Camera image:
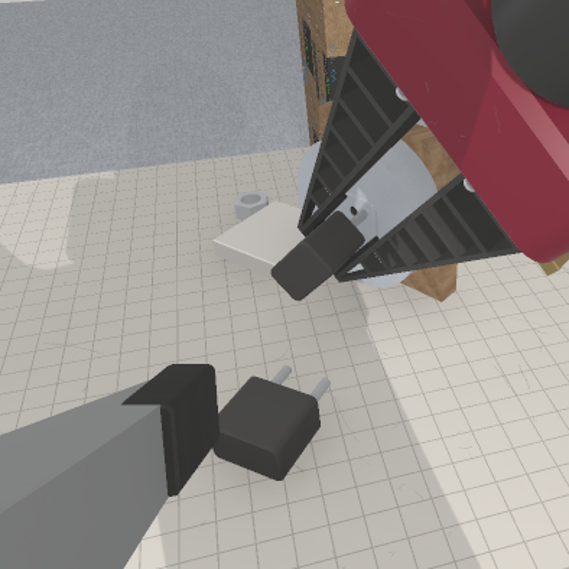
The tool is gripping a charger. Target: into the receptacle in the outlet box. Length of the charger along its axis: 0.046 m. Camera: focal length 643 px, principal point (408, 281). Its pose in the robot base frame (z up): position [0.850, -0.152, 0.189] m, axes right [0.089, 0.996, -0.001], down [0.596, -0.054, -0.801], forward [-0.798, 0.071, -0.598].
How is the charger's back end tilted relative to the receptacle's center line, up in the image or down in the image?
Down

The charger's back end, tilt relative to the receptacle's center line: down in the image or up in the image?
Down

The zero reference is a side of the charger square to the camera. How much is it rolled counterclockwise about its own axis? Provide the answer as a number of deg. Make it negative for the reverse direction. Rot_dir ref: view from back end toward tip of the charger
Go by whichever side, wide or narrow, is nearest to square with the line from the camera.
-1

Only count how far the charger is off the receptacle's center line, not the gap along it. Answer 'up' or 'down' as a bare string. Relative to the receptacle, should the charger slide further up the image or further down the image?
down

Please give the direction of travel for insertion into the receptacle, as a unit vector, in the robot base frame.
[-0.73, 0.69, 0.00]

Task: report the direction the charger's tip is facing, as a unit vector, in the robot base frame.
[-0.85, 0.52, 0.00]

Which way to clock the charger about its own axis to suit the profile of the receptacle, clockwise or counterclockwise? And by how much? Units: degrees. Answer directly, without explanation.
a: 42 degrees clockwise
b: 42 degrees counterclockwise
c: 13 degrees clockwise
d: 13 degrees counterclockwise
b

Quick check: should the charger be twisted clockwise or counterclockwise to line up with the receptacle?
counterclockwise

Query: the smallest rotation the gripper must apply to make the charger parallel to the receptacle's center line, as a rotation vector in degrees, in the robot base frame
[0, 0, -12]

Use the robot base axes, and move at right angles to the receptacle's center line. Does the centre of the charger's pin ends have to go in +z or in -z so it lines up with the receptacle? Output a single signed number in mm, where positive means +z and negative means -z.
-4.3

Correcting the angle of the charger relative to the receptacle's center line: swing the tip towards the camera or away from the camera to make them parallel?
Towards

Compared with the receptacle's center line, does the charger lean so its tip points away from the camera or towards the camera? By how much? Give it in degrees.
9 degrees away
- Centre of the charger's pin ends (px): (353, 223)
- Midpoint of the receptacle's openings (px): (354, 228)
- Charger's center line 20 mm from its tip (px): (331, 243)
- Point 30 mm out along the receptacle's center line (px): (310, 255)
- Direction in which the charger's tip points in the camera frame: [0.44, -0.54, 0.72]
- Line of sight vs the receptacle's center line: 52 degrees
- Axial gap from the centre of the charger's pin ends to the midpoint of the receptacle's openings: 1.8 mm
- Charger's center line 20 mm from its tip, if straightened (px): (323, 241)
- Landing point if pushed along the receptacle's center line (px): (355, 221)
